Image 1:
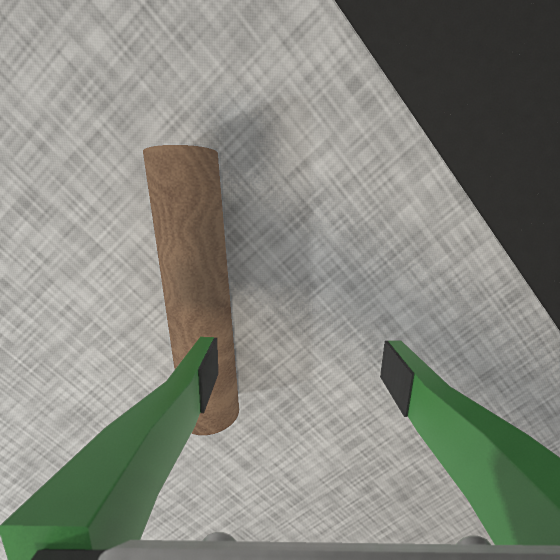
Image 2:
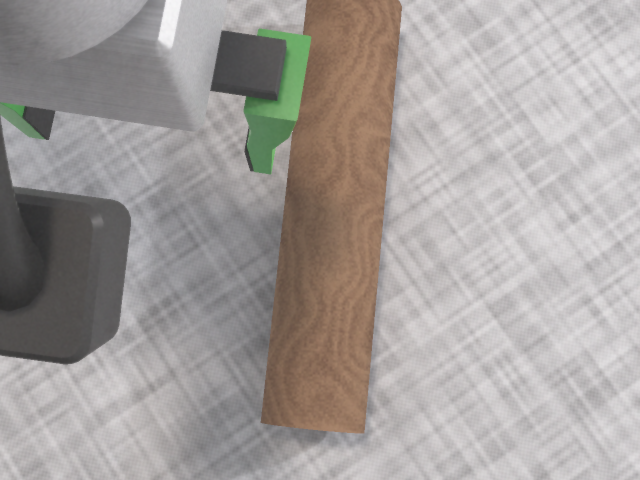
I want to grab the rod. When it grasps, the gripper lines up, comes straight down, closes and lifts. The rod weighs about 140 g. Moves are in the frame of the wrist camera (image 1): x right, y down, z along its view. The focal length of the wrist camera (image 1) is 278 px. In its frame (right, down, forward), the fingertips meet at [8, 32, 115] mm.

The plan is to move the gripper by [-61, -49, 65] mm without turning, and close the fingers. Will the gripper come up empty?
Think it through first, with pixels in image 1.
Open fingertips: [145, 252] and [250, 254]
Their height above the table: 17 mm
Way in: clear.
The fingers overlap it by 24 mm from their tips.
Width at the pads: 41 mm
Once gripped, the pads press on it head-on.
Weight: about 140 g
Center of mass: [198, 298], 30 mm horizontally from the middle of where it's gripped
The pads can hold that.
Answer: No
